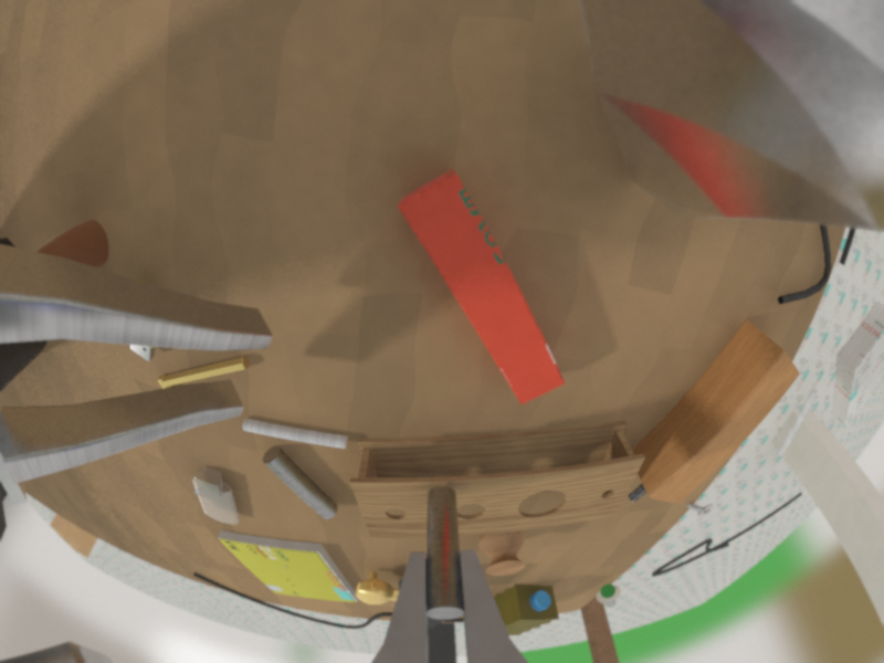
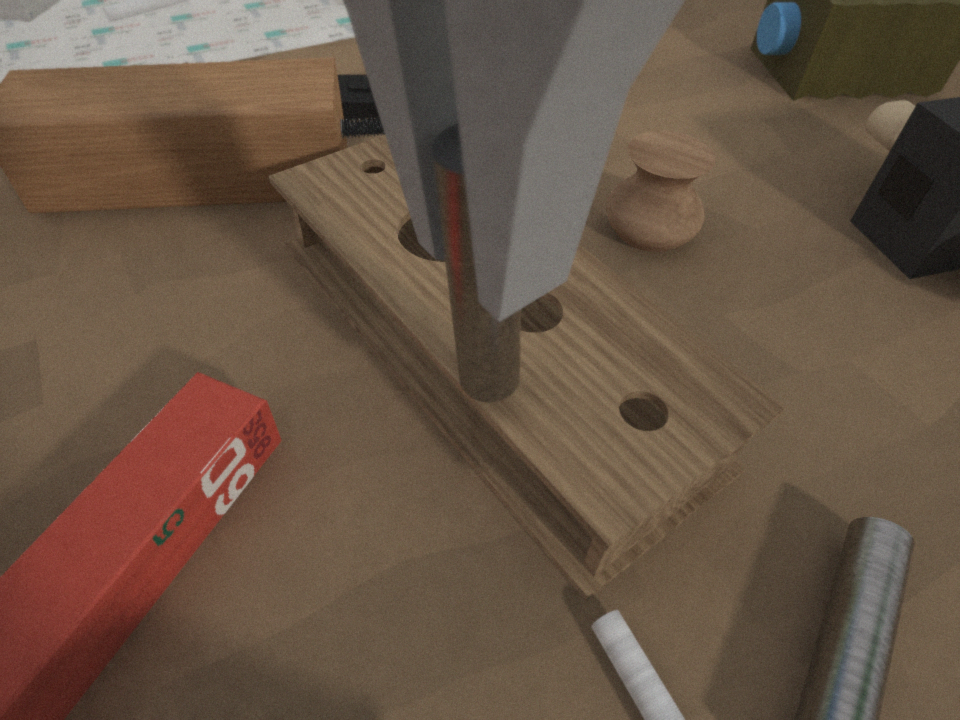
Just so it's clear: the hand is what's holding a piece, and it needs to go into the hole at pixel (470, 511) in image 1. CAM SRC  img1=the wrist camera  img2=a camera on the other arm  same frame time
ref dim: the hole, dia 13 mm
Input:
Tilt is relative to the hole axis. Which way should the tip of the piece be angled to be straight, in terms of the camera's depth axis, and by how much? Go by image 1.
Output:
Toward the camera, 6°

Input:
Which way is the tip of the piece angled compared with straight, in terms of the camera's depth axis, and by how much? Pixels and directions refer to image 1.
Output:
Away from the camera, 6°

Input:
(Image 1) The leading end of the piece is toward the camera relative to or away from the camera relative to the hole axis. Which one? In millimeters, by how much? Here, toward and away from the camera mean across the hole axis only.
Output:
Toward, 21.0 mm

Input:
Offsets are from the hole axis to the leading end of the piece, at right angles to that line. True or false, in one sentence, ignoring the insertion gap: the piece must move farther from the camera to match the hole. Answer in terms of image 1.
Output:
True, it must move farther from the camera.

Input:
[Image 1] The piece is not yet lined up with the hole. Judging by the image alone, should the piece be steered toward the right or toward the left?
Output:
Toward the right

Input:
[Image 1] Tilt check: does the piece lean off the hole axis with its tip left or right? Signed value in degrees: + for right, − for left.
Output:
0

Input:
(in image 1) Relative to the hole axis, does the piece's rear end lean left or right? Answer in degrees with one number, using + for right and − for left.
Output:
0

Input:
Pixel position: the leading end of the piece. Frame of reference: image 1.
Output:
(441, 495)

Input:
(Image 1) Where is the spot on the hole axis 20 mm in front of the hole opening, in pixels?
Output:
(474, 551)

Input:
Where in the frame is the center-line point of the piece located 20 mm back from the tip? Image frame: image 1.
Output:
(442, 537)

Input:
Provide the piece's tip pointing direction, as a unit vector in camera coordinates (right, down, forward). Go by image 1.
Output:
[-0.03, -0.41, 0.91]

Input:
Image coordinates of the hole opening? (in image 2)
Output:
(532, 309)

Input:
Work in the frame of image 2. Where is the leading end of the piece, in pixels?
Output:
(489, 376)

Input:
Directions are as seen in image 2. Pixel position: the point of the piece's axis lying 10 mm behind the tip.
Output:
(487, 343)

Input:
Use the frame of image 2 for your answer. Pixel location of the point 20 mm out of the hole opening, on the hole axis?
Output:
(541, 234)

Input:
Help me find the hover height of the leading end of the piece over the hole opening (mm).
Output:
4.4 mm

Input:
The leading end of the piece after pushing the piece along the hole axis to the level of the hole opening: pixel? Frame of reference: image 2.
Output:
(488, 391)

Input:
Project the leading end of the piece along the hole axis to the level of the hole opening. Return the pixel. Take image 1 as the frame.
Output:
(441, 486)

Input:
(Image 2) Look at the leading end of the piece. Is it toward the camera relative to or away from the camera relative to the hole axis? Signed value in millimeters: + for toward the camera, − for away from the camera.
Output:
22.6

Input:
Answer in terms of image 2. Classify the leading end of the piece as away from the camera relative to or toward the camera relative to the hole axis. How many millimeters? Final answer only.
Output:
Toward, 22.6 mm
